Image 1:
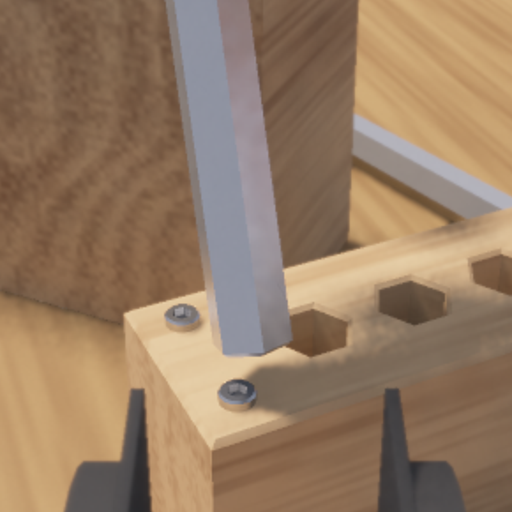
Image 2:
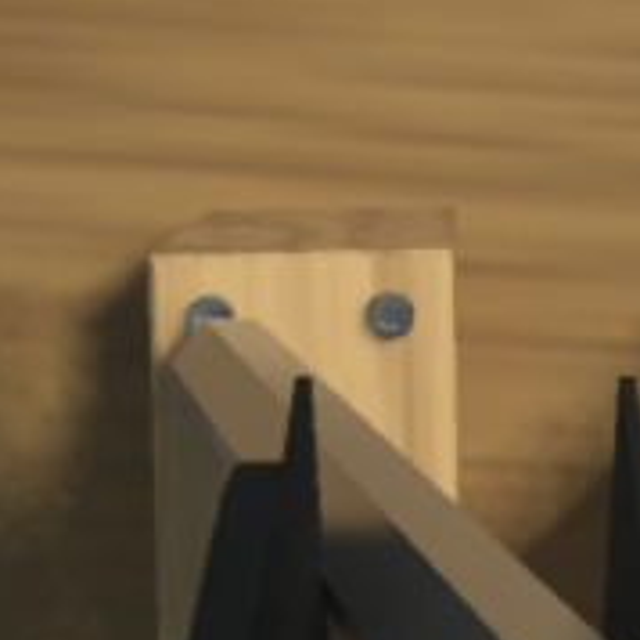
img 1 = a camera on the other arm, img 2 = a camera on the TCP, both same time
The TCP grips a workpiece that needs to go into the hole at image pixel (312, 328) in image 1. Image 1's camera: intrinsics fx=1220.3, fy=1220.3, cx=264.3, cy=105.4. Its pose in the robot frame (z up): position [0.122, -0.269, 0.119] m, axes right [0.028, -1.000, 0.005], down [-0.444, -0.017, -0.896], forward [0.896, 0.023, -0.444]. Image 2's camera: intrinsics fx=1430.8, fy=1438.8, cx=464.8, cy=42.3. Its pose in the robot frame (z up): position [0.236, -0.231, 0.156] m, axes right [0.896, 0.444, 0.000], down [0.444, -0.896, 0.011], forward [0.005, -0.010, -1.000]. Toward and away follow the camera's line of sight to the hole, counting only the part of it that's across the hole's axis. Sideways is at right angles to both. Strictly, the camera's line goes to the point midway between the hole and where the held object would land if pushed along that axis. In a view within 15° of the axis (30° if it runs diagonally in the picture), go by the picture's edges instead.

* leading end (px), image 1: [253, 346]
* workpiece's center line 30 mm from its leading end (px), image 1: [216, 78]
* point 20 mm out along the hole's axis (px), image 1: [316, 183]
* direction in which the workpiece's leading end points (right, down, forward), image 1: [0.13, 0.99, 0.11]
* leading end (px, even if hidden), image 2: [224, 364]
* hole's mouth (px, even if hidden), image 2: [302, 470]
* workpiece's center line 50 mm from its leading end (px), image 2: [422, 596]
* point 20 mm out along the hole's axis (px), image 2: [272, 555]
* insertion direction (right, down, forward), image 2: [0.00, -0.01, 1.00]
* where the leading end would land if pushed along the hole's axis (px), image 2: [233, 350]
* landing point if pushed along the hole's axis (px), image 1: [253, 382]
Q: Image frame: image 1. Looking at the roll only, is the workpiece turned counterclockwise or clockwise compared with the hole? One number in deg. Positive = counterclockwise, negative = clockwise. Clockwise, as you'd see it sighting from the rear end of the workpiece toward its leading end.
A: 22
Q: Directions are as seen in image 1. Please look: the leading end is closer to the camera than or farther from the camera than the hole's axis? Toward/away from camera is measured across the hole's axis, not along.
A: closer
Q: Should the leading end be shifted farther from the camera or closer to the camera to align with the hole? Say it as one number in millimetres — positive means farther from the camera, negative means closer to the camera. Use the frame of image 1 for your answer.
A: 10
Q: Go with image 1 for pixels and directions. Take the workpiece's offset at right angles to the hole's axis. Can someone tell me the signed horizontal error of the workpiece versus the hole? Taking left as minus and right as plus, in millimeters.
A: -7 mm
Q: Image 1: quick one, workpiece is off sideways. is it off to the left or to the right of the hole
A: to the left
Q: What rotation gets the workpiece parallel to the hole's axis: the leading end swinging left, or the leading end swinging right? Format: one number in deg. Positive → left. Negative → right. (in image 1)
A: 8
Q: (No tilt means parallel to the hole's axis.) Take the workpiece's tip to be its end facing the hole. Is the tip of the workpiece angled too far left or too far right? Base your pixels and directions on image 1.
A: Too far right
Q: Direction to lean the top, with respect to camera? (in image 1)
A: Toward the camera.
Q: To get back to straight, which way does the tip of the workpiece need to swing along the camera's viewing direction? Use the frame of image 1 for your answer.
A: Away from the camera
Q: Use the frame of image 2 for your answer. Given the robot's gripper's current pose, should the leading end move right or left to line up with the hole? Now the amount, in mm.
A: right, 10 mm
